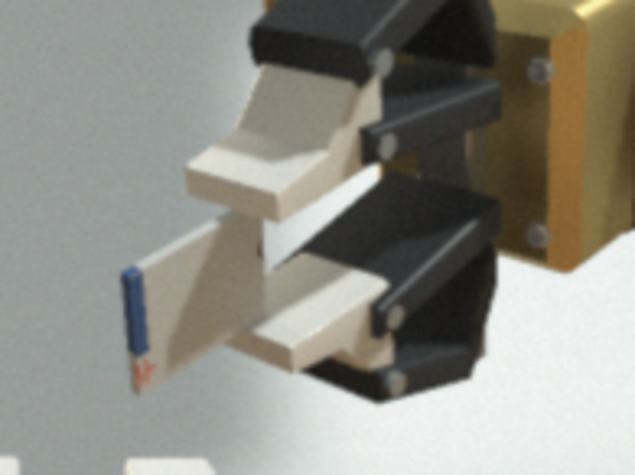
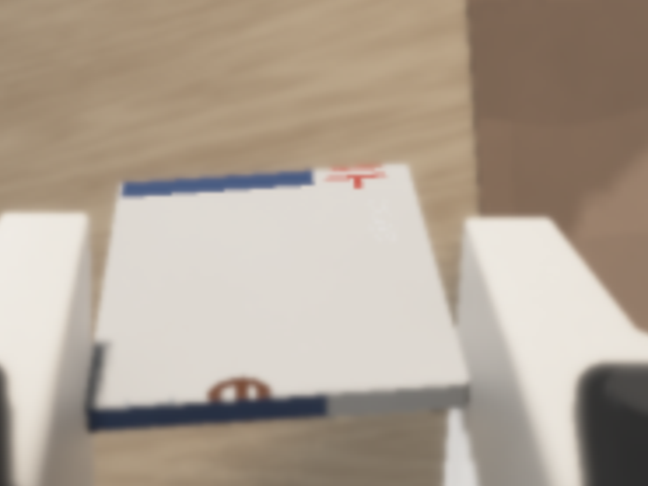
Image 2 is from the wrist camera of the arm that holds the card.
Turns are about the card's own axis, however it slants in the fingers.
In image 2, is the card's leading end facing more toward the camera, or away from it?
away
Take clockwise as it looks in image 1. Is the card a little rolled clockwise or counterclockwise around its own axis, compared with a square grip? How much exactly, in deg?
clockwise, 5 degrees
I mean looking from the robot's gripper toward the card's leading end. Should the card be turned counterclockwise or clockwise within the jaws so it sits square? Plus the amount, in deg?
clockwise, 5 degrees
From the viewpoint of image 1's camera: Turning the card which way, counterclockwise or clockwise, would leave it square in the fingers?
counterclockwise
